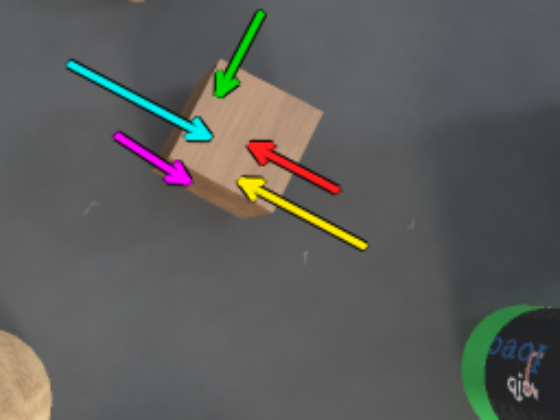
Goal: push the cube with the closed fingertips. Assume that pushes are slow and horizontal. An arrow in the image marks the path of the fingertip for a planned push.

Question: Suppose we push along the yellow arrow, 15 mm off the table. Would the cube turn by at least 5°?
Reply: Yes

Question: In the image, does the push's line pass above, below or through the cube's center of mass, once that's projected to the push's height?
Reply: Below it

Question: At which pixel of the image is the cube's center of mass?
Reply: (231, 143)

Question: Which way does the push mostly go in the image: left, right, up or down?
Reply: left
